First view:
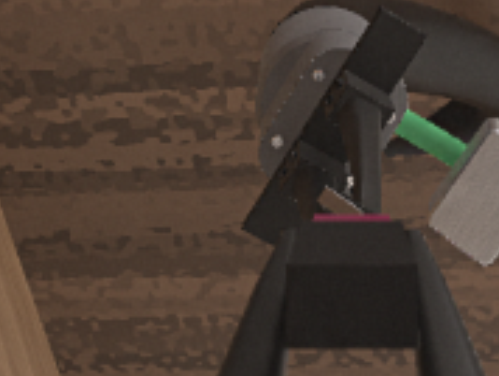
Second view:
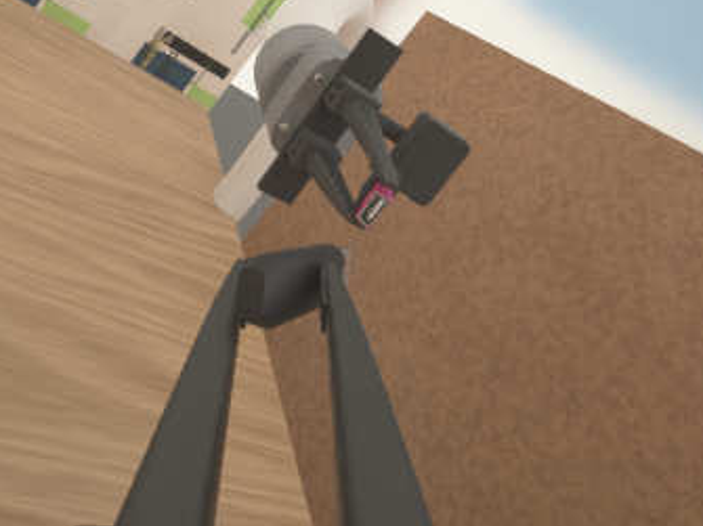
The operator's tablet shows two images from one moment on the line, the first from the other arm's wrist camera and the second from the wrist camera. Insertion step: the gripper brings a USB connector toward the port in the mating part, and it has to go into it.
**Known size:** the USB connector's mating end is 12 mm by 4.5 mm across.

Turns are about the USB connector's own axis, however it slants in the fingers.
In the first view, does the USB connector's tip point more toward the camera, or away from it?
toward
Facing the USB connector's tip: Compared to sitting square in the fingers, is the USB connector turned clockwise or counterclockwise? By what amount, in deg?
counterclockwise, 7°
